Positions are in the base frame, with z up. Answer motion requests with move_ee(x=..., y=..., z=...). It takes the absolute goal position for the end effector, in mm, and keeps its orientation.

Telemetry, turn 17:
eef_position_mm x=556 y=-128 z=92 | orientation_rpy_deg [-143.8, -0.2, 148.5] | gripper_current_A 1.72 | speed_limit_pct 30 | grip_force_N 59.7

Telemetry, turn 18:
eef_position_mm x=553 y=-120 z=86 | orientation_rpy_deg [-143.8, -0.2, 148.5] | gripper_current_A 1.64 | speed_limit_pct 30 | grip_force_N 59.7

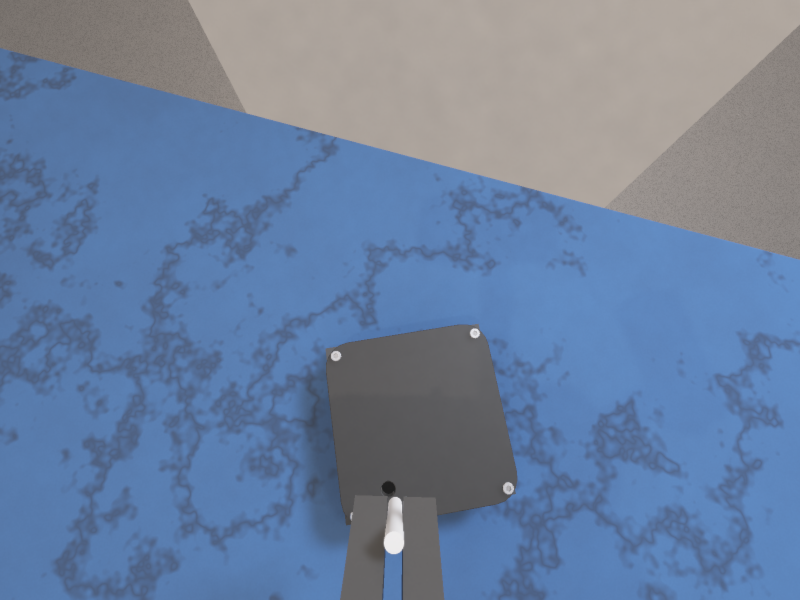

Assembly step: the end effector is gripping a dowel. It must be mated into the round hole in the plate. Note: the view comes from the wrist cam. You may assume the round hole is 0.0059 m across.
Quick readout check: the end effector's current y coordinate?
-120
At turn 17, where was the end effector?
x=556 y=-128 z=92
